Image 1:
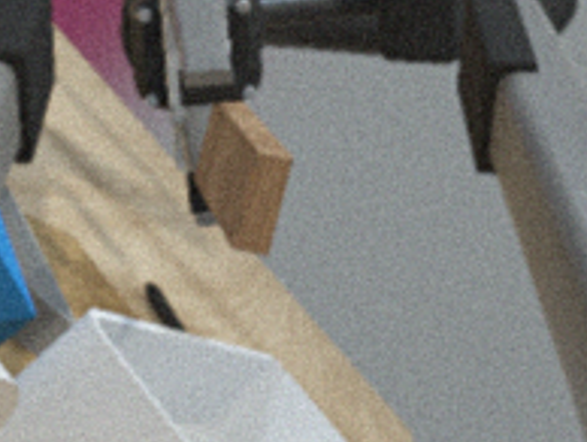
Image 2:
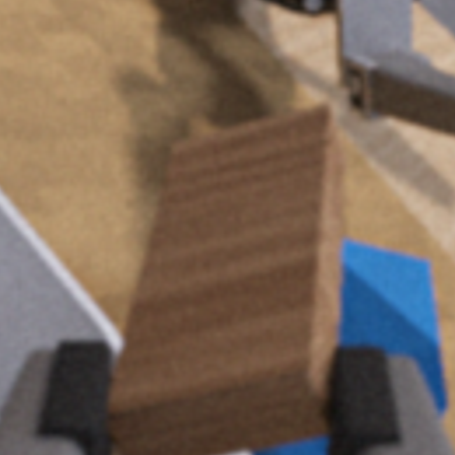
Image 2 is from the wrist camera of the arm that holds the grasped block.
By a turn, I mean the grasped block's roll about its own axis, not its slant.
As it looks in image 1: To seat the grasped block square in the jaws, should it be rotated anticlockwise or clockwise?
anticlockwise
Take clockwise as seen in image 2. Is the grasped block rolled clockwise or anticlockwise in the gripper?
anticlockwise
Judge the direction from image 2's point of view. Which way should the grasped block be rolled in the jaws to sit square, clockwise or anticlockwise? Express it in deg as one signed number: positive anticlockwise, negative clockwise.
-19
